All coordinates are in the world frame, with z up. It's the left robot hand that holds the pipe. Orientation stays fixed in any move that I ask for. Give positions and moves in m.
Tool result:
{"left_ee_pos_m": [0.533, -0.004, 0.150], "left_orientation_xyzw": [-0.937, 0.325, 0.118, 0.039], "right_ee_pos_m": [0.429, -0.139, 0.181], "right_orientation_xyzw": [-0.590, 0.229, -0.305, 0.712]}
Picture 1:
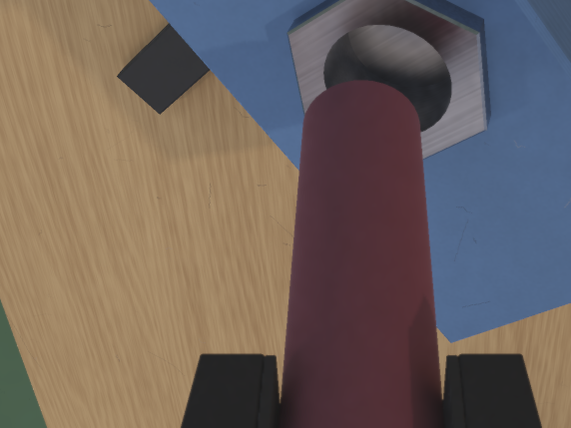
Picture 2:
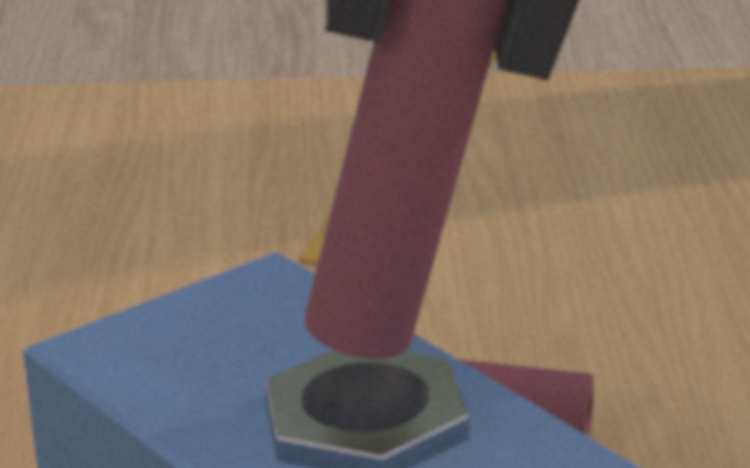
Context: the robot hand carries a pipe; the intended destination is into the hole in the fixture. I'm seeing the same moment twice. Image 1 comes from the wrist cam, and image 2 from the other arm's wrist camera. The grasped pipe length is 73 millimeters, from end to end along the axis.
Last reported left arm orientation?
[-0.937, 0.325, 0.118, 0.039]
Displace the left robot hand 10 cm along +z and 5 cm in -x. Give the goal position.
[0.483, -0.004, 0.250]
